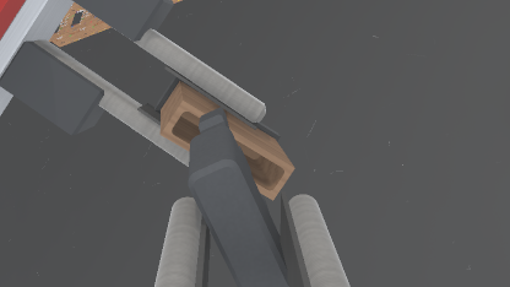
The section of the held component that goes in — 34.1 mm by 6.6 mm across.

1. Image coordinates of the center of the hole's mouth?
(229, 152)
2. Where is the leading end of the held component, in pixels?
(233, 160)
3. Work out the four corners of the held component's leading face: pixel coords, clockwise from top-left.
(199, 116), (222, 106), (266, 203), (245, 213)
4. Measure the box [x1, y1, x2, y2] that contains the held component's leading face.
[199, 106, 266, 213]
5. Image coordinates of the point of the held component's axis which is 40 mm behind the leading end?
(249, 244)
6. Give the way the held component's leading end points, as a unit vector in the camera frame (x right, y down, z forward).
[-0.08, -0.16, 0.98]
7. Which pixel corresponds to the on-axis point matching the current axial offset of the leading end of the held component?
(233, 161)
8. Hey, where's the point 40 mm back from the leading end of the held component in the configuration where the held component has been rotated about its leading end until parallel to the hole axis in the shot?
(263, 240)
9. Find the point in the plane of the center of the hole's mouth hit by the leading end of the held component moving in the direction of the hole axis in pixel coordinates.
(230, 151)
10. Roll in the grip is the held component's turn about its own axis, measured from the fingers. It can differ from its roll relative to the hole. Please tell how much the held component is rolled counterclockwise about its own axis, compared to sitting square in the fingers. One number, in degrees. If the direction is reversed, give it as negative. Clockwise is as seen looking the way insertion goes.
23
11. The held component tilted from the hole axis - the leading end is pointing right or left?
Right
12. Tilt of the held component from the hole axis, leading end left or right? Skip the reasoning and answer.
Right
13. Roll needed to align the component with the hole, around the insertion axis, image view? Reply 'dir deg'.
ccw 32
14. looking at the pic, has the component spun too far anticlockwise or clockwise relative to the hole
clockwise
